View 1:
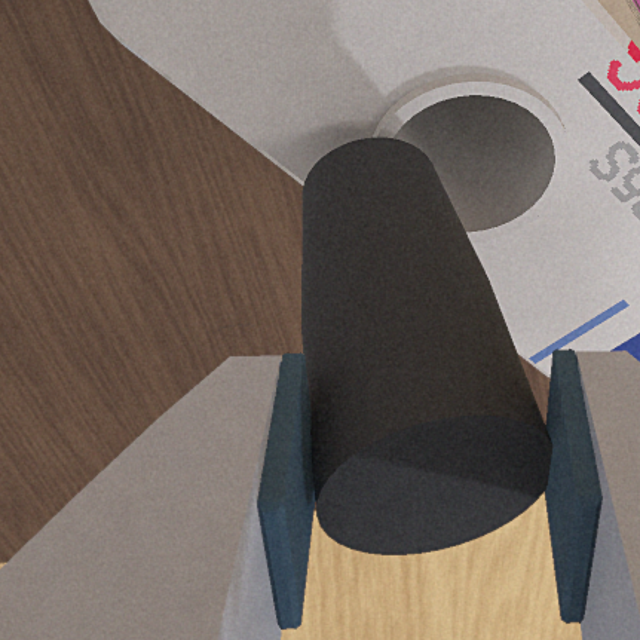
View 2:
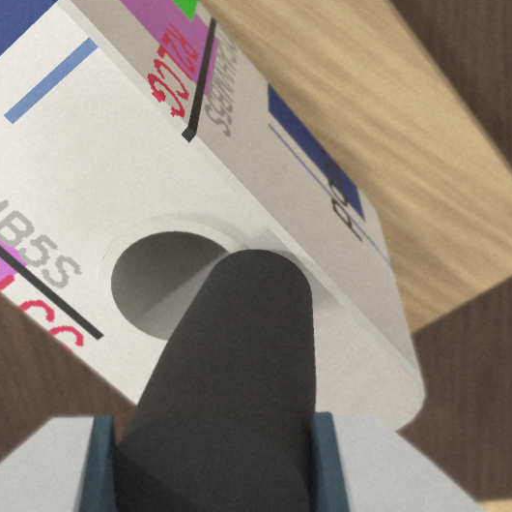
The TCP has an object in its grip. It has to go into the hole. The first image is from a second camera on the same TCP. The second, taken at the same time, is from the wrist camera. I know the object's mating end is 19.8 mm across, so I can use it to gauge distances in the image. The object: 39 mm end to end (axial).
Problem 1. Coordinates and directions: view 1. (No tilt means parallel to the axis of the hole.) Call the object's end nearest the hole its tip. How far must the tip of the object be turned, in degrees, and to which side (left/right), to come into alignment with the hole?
8 degrees, right
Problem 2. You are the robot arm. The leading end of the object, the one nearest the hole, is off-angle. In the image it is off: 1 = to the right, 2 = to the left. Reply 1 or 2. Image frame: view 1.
2
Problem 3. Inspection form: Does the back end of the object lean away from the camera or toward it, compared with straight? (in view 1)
The back end leans 4° away from the camera.
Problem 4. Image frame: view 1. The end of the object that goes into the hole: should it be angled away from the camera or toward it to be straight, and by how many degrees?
Away from the camera, 4°
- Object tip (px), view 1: (370, 190)
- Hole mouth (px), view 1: (470, 167)
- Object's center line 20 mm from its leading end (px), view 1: (400, 321)
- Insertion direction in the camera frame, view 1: [-0.08, -0.56, 0.83]
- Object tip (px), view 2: (258, 296)
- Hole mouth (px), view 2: (178, 289)
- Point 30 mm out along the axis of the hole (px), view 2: (154, 439)
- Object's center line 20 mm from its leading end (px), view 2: (236, 381)
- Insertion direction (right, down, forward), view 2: [0.04, -0.51, 0.86]
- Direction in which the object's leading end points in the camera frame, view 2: [0.17, -0.44, 0.88]
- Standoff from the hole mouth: 2.5 mm
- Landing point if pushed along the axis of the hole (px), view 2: (258, 286)
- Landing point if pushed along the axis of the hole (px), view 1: (370, 177)
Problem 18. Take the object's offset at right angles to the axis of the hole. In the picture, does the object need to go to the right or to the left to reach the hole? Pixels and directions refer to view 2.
It needs to go to the left.
